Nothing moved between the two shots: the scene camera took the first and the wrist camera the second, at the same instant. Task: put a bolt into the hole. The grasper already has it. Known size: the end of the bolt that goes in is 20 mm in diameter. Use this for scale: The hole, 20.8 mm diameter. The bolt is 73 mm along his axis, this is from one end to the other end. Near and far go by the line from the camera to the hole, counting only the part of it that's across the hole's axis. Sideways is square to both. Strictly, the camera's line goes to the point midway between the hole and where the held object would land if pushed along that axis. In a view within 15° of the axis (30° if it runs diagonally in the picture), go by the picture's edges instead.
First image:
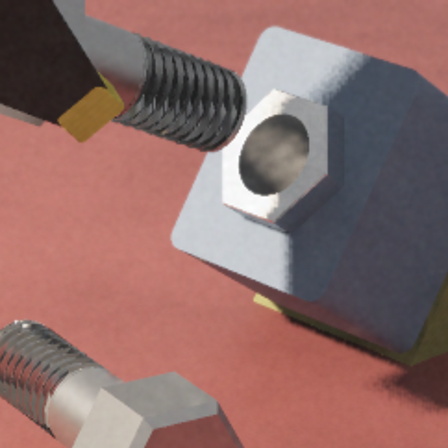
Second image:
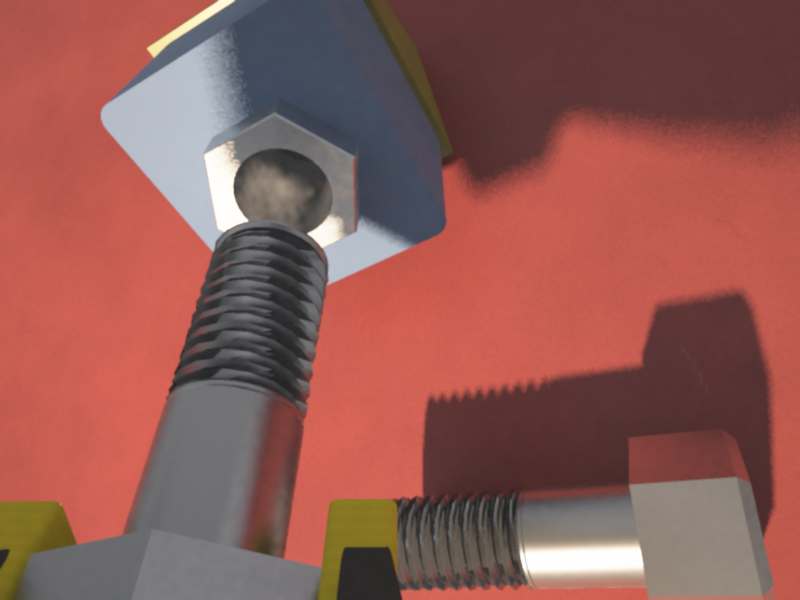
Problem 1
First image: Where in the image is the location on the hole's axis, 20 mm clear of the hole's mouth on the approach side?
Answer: [225, 123]
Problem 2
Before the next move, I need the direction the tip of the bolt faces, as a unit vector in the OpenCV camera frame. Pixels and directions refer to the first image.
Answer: [0.69, 0.07, 0.72]
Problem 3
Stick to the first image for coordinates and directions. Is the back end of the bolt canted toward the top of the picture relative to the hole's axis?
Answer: No
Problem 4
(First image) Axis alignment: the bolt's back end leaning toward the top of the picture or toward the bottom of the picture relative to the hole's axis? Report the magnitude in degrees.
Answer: 10° down
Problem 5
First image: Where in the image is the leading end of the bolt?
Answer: [219, 111]
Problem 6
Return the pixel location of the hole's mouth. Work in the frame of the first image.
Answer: [273, 154]
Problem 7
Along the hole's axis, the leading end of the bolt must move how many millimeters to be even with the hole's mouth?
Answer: 27.6 mm
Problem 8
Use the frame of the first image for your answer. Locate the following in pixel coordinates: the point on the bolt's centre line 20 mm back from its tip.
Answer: [155, 88]
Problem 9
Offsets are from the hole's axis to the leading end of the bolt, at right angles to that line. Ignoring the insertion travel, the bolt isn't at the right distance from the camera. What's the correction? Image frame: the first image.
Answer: Move it farther from the camera.
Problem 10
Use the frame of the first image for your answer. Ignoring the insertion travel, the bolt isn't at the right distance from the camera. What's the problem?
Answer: It's too close to the camera.
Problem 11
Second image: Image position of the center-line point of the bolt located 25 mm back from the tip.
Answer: [244, 381]
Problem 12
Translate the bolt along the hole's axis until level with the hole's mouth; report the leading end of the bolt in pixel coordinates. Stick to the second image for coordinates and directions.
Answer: [296, 184]
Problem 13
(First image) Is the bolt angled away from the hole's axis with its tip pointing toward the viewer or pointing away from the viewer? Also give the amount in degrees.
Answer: 5° toward
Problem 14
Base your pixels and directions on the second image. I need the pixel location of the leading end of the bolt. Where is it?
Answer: [273, 259]
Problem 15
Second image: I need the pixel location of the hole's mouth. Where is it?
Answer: [282, 194]
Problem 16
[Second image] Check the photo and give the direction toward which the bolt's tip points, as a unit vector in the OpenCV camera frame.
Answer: [0.04, -0.76, 0.65]
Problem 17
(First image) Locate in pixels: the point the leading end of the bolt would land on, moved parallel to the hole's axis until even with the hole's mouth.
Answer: [286, 156]
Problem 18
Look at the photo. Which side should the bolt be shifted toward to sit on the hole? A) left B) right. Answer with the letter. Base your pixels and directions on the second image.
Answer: A
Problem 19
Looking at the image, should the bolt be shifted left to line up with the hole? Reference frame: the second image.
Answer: Yes
